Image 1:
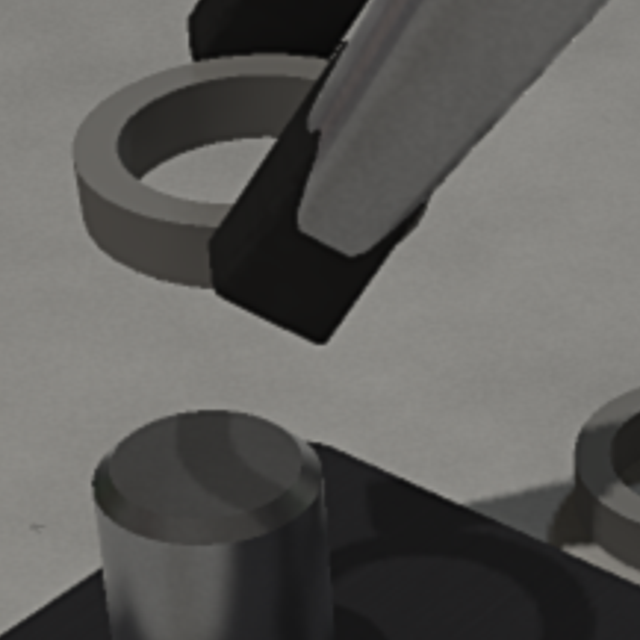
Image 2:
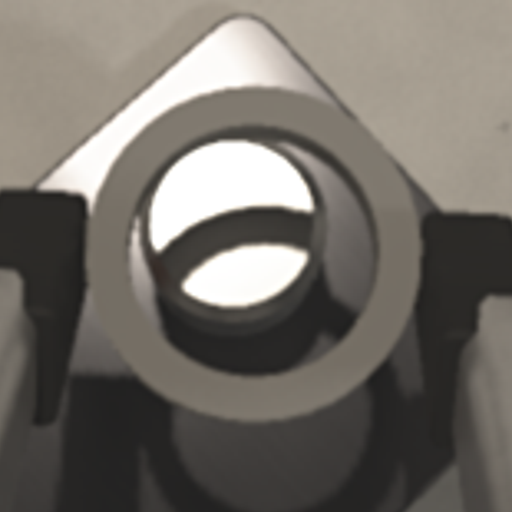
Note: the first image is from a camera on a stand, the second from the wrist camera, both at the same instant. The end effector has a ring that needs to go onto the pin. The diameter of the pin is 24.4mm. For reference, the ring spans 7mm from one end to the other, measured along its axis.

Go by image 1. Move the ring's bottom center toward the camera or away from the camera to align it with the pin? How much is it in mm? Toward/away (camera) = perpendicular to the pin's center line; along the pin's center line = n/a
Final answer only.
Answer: Toward, 2.3 mm
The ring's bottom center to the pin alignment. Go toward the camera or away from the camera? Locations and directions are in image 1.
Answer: Toward
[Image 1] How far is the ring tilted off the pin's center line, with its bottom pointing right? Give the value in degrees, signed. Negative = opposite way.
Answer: +2
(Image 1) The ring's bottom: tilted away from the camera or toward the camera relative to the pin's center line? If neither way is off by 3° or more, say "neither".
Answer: neither
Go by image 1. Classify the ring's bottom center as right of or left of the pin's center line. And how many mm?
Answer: Right, 7.8 mm
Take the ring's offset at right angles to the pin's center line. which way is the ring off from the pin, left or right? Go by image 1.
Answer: right
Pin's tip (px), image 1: (206, 463)
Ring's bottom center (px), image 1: (257, 201)
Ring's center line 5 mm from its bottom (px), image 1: (252, 157)
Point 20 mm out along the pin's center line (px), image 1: (189, 302)
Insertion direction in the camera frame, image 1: [-0.05, 0.75, 0.66]
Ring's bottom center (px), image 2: (251, 259)
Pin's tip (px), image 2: (233, 223)
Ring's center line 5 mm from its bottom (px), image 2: (253, 252)
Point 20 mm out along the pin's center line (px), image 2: (233, 199)
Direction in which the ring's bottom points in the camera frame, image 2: [-0.02, 0.25, 0.97]
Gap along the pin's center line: 29.9 mm
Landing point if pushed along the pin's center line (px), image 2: (248, 286)
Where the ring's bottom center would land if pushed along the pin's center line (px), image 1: (278, 445)
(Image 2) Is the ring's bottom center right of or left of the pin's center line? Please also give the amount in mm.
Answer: Right, 1.9 mm
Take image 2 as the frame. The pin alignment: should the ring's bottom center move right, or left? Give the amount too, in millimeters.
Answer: Left, 1.9 mm
